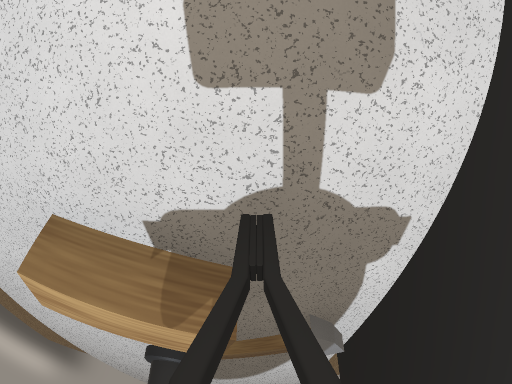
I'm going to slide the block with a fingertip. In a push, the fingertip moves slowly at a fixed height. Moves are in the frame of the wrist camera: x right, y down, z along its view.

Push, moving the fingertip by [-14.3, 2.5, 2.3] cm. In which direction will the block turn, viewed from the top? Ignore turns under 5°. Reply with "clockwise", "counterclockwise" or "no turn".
counterclockwise
